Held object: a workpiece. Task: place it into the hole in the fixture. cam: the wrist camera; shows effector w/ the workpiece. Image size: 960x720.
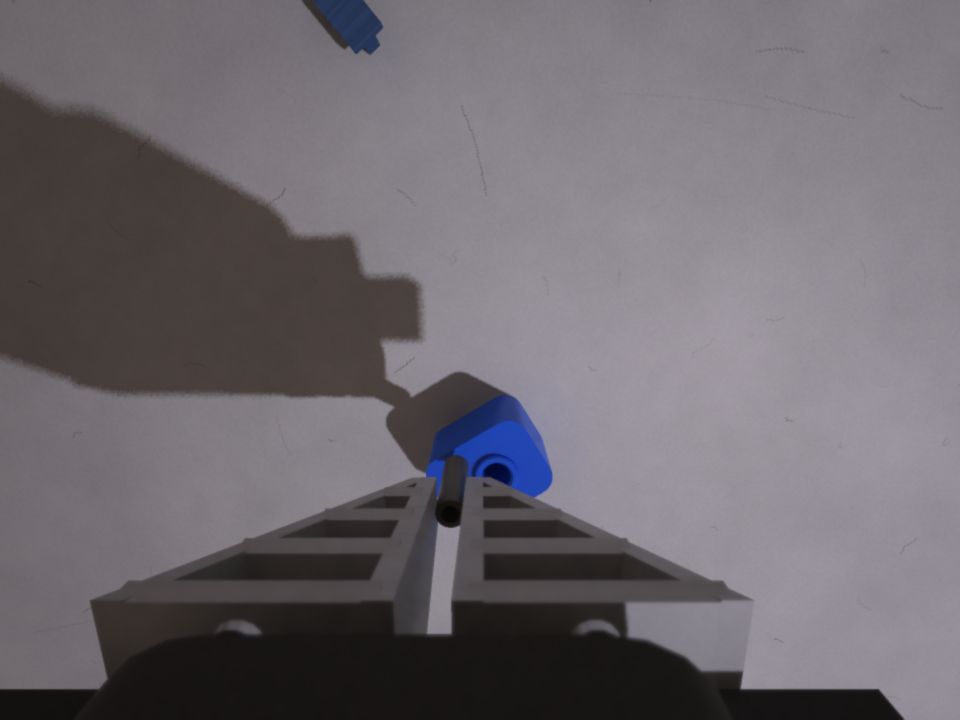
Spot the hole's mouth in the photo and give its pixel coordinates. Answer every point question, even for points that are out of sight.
(496, 477)
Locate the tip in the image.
(456, 466)
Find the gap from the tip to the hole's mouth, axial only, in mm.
4.4 mm
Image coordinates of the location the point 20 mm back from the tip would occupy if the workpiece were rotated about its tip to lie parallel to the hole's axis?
(451, 510)
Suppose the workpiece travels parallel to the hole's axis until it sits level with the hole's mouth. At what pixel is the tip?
(457, 459)
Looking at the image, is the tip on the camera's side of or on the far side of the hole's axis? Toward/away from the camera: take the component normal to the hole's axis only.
camera's side
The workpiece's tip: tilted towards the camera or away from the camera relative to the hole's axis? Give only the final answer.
away
